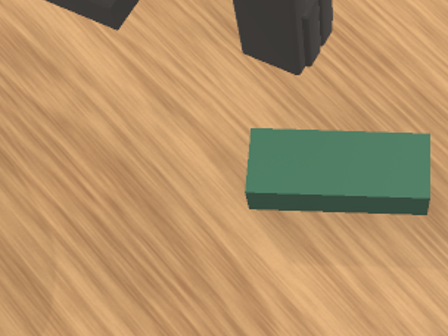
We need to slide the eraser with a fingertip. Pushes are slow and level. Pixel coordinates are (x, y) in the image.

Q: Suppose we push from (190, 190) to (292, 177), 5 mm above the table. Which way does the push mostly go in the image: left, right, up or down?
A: right

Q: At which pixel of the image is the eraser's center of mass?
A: (339, 171)

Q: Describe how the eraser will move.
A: It slides along with almost no turn.
